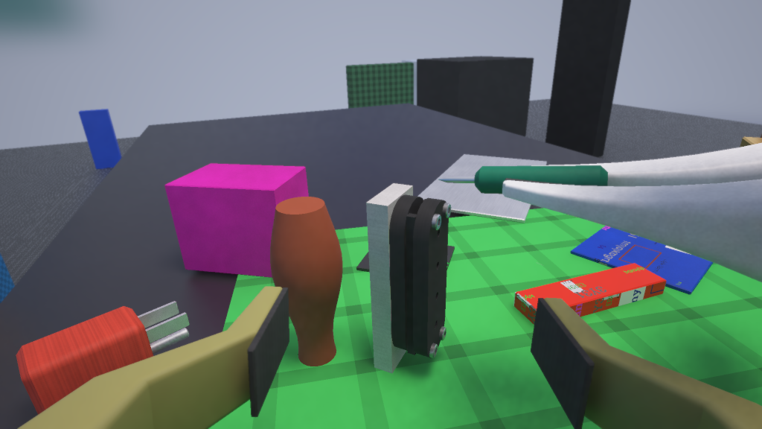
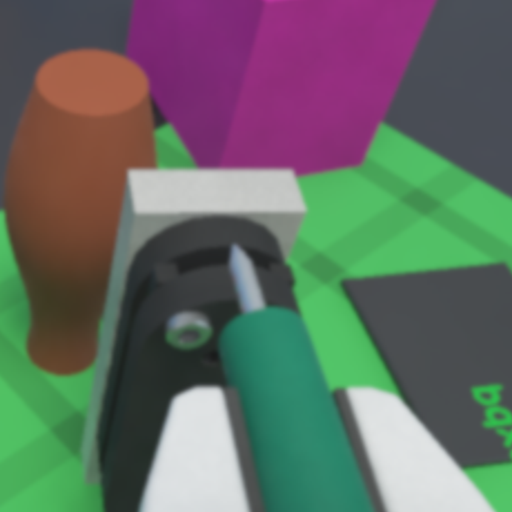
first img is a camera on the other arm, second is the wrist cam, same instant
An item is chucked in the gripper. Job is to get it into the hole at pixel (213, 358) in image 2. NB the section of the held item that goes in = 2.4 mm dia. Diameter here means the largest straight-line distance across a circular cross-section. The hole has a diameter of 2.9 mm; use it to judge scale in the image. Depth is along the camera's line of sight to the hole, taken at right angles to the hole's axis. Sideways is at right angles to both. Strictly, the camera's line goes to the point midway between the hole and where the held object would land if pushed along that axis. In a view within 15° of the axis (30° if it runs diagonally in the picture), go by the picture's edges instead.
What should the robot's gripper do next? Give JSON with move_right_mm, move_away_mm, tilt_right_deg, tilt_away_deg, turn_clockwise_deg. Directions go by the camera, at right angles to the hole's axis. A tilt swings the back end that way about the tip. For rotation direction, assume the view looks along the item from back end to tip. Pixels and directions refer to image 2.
{"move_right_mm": -5.6, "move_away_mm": 21.6, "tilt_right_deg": -1, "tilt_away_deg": 7, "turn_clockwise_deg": 0}
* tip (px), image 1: (438, 179)
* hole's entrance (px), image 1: (438, 233)
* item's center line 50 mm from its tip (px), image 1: (599, 180)
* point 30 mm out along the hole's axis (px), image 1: (521, 248)
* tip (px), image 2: (234, 246)
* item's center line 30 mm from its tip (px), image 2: (296, 448)
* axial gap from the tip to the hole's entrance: 0.2 mm
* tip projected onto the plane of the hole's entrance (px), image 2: (234, 245)
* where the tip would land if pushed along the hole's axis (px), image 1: (437, 179)
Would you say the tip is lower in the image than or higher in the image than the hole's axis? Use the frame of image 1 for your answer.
higher
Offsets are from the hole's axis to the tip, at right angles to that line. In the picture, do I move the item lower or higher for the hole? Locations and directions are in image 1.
Move it lower in the picture.
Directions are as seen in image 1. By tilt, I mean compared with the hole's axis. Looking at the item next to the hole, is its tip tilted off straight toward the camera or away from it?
Its tip is tilted off away from the camera.
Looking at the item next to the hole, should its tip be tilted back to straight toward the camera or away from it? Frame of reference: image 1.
Its tip should be tilted back toward the camera.
